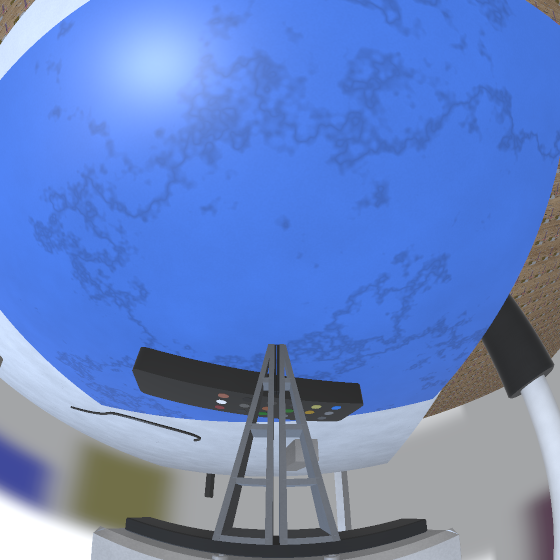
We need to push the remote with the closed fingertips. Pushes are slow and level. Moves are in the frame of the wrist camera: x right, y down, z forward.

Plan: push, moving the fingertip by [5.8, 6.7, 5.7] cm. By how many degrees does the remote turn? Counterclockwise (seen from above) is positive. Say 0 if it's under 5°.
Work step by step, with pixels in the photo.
The push goes from [276, 346] to [349, 403].
In the photo, it goes mostly right.
The center of mass is at [250, 395].
The push's line passes above the center of mass.
Pushing right, above the center of mass, turns it clockwise.
Answer: -15

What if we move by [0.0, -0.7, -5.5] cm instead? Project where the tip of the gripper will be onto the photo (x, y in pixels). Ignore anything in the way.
[274, 372]

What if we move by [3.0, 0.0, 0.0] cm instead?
[333, 345]

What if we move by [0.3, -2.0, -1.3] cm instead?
[283, 311]
